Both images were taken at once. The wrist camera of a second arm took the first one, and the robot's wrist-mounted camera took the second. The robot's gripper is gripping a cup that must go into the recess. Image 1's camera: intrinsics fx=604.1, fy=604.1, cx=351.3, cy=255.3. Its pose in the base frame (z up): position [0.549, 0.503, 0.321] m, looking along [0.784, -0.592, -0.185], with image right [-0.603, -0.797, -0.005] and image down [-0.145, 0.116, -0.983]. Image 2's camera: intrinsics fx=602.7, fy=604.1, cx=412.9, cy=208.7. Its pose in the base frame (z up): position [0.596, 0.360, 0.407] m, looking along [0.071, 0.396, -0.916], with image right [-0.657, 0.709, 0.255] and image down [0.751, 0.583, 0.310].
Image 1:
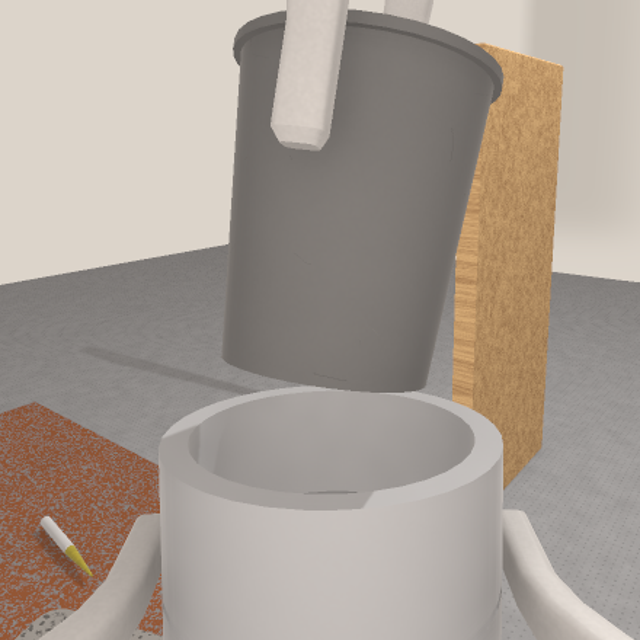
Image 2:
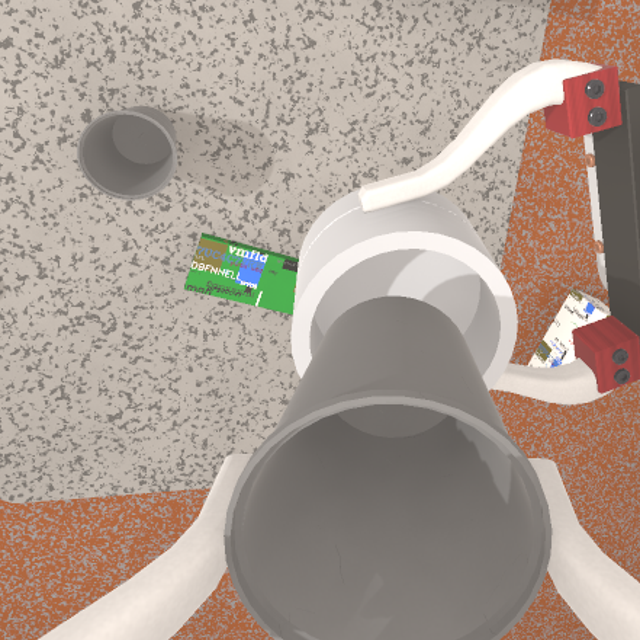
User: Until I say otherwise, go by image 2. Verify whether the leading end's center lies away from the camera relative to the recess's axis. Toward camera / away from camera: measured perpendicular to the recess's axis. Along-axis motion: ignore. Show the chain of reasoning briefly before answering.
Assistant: Image 2: leading end at (393, 369), recess at (407, 337)
Image 1: leading end at (324, 367), recess at (332, 430)
Let g be the gap along the axis, d the offset away from image 2's camera, and s the offset to the right in image 2
s ≈ -5.1 mm
In image 2 it looks 6.9 mm out along the axis: 0.54 g + 0.84 d + 0.02 s = 6.9
In image 1 it looks 11.6 mm out along the axis: 0.94 g + 0.01 d - 0.34 s = 11.6
Solving: g = 10.5 mm, d = 1.6 mm
=> Yes
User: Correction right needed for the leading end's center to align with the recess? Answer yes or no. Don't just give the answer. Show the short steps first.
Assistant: Leading end at (393, 369), recess at (407, 337)
Gap along the axis ≈ 10.5 mm
Pushed straight in, it lands at (389, 346)
Its miss has a component of 19.0 px left
Scale that way ≈ 3.72 px/mm
Offset = 19.0 / 3.72 = 5.1 mm
=> Yes
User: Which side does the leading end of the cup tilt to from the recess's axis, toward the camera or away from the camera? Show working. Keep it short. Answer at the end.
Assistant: Leading end at (393, 369)
50 mm back along its center line: (389, 506)
If it were straight, that would be at (423, 535)
The difference has a component of 32.0 px toward the camera
At about 4.33 px/mm, that's 32.0 / 4.33 = 7.4 mm
Its back end leans asin(7.4 / 50) = 9° that way, so its leading end points away from the camera
=> Away
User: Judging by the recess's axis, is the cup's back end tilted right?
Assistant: No
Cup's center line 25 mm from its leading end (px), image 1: (343, 239)
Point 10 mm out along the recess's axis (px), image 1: (332, 377)
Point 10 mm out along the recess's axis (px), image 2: (411, 358)
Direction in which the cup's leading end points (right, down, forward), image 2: [-0.02, -0.22, 0.98]
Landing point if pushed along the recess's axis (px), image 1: (324, 421)
